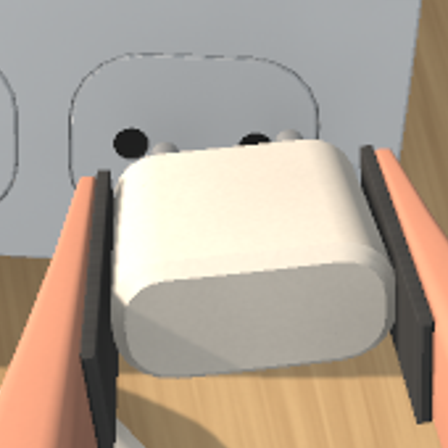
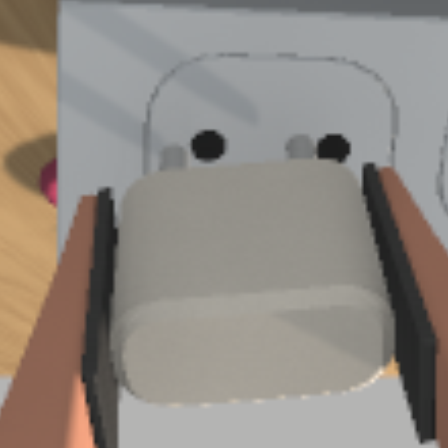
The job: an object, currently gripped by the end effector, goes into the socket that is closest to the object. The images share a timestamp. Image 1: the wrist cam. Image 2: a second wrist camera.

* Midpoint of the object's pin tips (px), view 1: (227, 147)
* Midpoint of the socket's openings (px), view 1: (193, 146)
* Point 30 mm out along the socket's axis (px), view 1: (199, 254)
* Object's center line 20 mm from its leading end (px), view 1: (237, 208)
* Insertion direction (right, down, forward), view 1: [-0.06, -0.31, 0.95]
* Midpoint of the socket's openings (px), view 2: (270, 148)
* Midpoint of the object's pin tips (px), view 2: (237, 150)
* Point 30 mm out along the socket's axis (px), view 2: (290, 254)
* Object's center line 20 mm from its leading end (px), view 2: (243, 224)
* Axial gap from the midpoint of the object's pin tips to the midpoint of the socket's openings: 0.5 mm
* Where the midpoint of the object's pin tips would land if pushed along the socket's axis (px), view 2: (237, 149)
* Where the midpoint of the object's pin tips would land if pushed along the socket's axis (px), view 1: (227, 146)
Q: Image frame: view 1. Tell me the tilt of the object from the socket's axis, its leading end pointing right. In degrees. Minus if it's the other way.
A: -1.2
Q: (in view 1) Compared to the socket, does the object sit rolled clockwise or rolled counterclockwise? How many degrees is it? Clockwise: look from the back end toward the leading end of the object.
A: 8.3° counterclockwise
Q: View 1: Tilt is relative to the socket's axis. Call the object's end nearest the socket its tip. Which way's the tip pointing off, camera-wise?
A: Away from the camera.
